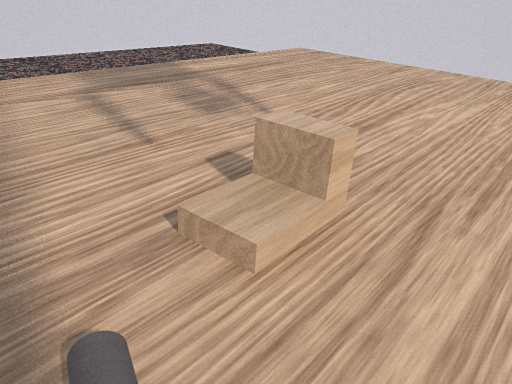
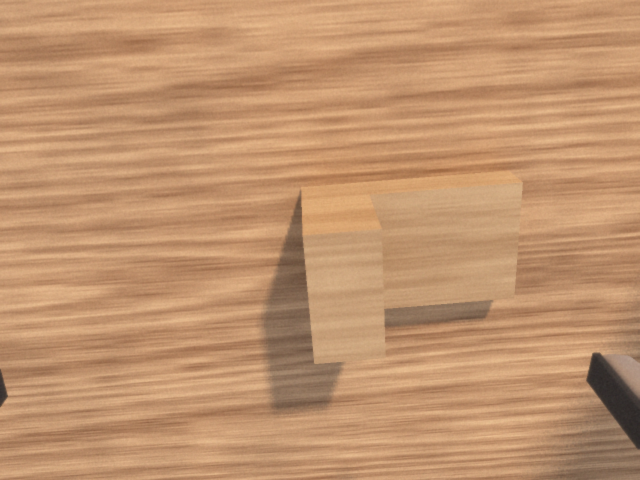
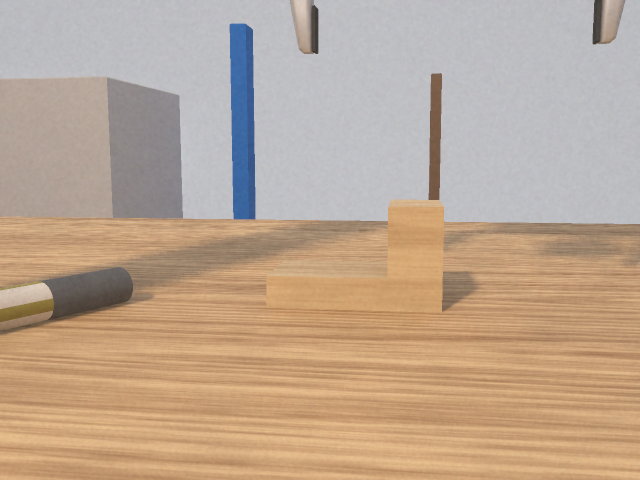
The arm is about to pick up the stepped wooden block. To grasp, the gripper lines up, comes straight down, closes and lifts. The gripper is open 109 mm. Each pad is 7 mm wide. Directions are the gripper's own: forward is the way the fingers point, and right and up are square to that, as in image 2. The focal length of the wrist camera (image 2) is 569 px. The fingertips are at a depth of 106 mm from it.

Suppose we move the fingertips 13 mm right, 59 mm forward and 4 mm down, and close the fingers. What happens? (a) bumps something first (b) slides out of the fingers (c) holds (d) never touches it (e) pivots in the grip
d

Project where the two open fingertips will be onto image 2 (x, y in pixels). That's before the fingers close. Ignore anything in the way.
(153, 261) and (533, 254)

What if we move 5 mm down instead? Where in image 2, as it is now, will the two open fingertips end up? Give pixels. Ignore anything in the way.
(10, 401) and (584, 385)
